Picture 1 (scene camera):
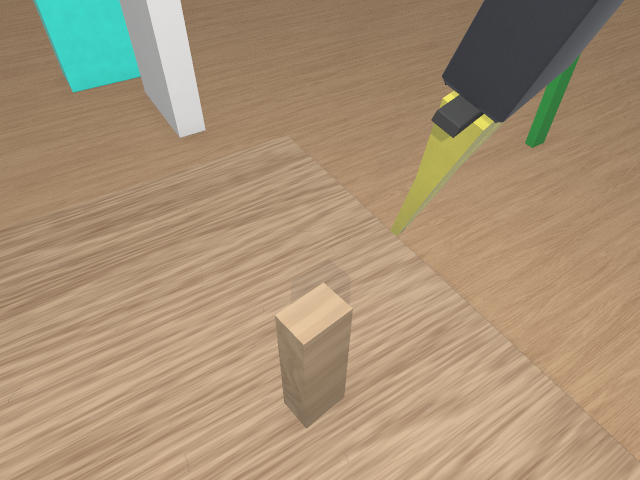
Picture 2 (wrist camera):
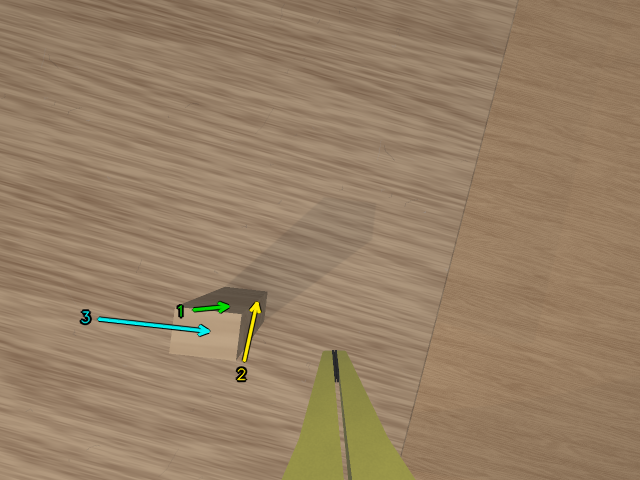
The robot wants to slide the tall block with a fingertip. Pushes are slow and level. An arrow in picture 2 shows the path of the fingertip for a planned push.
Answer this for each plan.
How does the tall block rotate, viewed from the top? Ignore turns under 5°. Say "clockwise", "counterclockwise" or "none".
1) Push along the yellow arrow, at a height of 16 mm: counterclockwise
